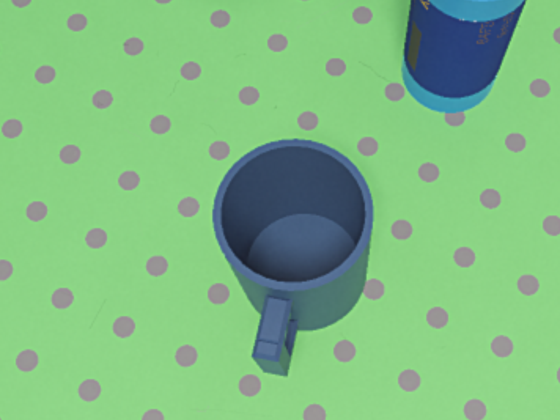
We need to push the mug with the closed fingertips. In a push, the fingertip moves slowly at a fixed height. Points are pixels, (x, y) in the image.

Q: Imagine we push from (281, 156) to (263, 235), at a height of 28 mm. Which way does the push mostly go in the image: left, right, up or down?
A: down

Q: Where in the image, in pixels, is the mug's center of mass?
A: (297, 260)

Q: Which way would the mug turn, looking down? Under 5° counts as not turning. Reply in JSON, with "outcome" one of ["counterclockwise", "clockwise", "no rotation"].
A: {"outcome": "counterclockwise"}
